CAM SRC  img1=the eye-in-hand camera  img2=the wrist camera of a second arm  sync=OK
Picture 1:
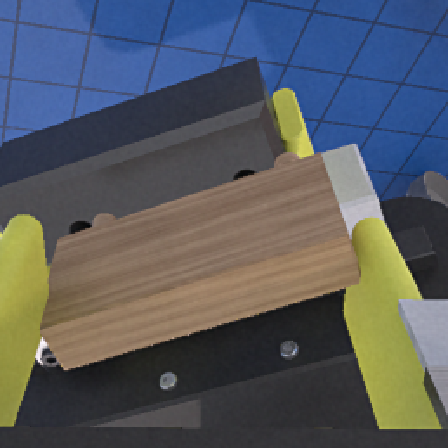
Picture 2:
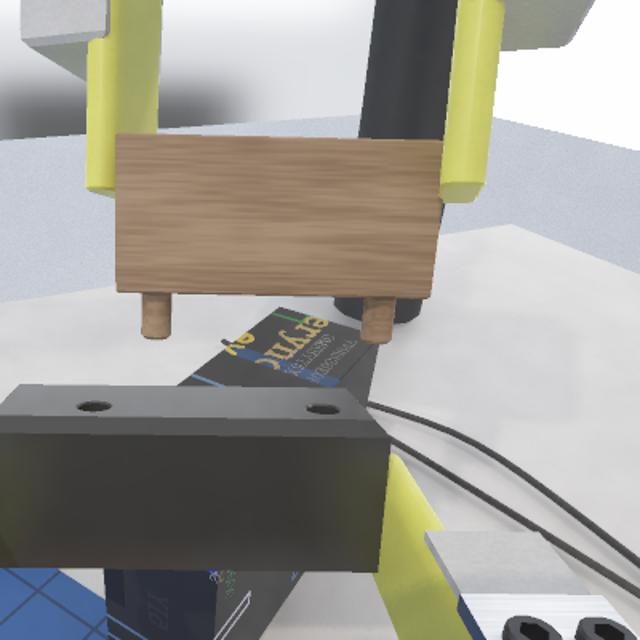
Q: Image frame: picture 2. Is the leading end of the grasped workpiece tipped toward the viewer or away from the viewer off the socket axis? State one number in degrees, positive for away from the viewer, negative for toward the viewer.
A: 0.6
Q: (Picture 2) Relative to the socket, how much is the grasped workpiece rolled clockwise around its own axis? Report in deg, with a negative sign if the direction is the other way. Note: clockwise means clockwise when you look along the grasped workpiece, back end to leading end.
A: -0.8
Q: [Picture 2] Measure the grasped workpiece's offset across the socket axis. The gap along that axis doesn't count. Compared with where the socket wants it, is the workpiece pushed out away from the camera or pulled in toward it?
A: Pushed out
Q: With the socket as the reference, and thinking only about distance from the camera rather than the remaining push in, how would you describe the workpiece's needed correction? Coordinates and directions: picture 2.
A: Closer to the camera
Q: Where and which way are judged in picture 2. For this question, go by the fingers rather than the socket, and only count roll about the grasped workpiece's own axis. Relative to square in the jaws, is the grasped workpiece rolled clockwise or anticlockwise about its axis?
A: Anticlockwise
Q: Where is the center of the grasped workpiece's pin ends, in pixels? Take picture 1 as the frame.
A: (194, 192)
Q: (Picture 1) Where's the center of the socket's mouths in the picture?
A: (162, 207)
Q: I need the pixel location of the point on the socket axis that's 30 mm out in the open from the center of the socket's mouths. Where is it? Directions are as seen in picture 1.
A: (155, 299)
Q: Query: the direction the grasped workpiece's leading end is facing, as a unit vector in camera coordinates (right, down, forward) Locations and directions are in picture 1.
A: [-0.02, -0.51, 0.86]
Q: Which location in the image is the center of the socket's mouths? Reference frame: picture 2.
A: (208, 407)
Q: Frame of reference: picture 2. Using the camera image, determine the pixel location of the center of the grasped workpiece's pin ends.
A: (266, 339)
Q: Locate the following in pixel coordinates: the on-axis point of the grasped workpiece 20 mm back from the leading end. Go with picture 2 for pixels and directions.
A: (273, 222)
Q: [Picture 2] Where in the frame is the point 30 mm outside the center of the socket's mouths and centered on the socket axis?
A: (212, 224)
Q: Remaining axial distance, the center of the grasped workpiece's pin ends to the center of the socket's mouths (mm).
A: 10.3 mm
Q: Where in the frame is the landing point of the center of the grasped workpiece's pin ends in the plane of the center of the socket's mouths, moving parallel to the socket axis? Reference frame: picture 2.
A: (263, 396)
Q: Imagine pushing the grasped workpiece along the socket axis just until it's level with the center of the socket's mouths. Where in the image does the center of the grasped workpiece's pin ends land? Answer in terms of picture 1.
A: (194, 166)
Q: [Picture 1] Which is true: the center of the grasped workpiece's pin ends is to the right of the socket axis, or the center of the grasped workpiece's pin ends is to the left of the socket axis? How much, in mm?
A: 6.5 mm right
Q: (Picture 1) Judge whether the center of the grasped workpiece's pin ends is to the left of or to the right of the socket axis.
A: Right
